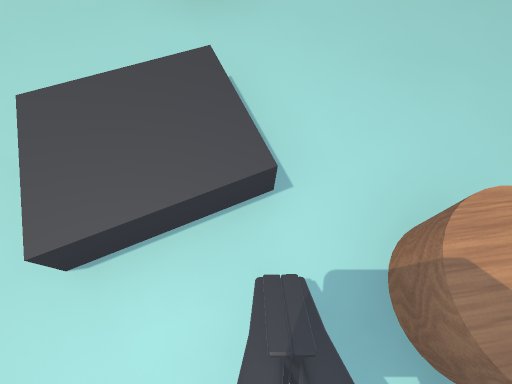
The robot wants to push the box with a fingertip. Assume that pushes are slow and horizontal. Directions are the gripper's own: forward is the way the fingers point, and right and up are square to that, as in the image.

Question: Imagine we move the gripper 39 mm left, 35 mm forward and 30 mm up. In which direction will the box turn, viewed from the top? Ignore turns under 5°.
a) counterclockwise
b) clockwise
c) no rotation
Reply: c
